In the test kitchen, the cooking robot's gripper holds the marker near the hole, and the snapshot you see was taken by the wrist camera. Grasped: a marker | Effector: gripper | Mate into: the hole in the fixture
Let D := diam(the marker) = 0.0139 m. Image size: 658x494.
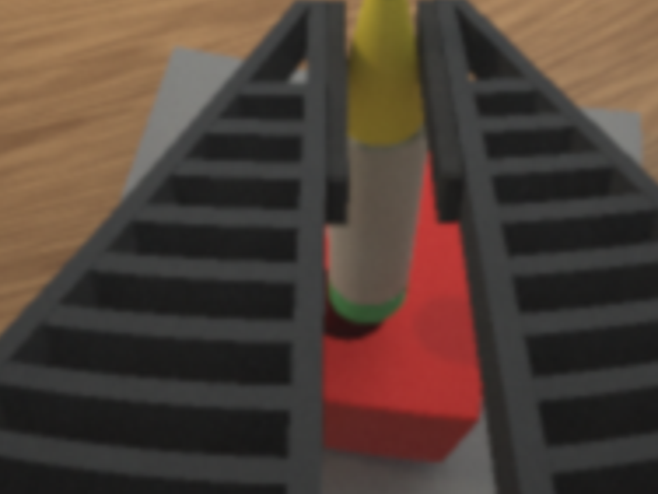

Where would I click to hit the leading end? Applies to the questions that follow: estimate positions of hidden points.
(367, 291)
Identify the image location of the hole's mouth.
(347, 302)
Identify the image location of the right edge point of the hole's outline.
(389, 309)
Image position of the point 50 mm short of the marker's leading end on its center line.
(377, 147)
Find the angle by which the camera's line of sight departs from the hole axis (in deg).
20 degrees
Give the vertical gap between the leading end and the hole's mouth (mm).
12 mm
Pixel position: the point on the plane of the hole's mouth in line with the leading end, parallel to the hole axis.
(363, 310)
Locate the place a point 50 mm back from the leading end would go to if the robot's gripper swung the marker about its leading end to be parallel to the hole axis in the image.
(394, 168)
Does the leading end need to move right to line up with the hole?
No
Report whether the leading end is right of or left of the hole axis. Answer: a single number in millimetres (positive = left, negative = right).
-3
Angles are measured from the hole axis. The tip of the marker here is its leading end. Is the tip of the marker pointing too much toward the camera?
Yes
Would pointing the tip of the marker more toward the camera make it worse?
Yes
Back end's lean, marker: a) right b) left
b
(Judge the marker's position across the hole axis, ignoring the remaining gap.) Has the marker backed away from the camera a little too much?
No
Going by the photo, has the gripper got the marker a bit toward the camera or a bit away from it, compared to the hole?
A bit toward the camera, 1 mm.
